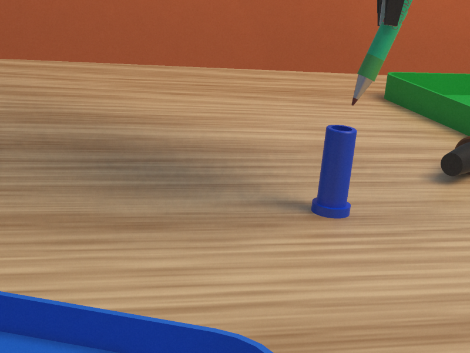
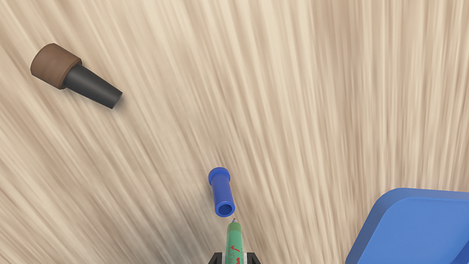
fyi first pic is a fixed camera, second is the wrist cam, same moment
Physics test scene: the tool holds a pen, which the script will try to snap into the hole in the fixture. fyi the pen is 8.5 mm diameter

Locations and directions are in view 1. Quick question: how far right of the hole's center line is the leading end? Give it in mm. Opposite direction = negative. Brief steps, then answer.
Leading end at (352, 105), hole at (341, 128)
Gap along the axis ≈ 11.9 mm
Pushed straight in, it lands at (348, 131)
Its miss has a component of 7.3 px right
Scale that way ≈ 2.23 px/mm
Offset = 7.3 / 2.23 = 3.3 mm
=> 3.3
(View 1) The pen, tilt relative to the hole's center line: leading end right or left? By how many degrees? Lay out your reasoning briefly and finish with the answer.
Leading end at (352, 105)
30 mm back along its center line: (381, 43)
If it were straight, that would be at (361, 38)
The difference has a component of 21.1 px right
At about 2.29 px/mm, that's 21.1 / 2.29 = 9.2 mm
Its back end leans asin(9.2 / 30) = 18° that way, so its leading end points left
=> Left, 18 degrees
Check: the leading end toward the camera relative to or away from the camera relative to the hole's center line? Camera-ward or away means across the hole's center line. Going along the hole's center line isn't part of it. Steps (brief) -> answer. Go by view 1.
View 1: leading end at (352, 105), hole at (341, 128)
View 2: leading end at (234, 218), hole at (225, 209)
Let g be the gap along the axis, d the offset away from view 1's camera, and s the offset to the right in view 1
s ≈ 3.3 mm
In view 1 it looks 10.7 mm out along the axis: 0.97 g + 0.23 d = 10.7
In view 2 it looks 4.7 mm across the axis (right is positive): -0.96 d + 0.29 s = 4.7
Solving: g = 12.0 mm, d = -3.9 mm
=> Toward
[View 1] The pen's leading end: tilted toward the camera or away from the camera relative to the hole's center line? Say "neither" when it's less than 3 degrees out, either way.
Toward
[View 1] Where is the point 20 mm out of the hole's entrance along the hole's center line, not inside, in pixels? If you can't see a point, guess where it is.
(347, 85)
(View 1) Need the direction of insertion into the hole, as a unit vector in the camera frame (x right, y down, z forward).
[-0.10, 0.95, 0.29]
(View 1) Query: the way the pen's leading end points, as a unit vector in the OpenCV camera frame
[-0.42, 0.90, 0.11]
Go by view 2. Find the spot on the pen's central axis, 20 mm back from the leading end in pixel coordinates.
(234, 234)
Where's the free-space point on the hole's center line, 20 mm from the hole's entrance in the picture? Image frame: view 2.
(229, 232)
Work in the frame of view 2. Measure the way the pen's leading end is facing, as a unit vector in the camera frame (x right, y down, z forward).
[0.00, -0.08, 1.00]
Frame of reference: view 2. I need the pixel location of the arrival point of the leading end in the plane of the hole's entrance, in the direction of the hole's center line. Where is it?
(231, 206)
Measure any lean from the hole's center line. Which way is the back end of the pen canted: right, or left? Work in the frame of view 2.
It's canted left.
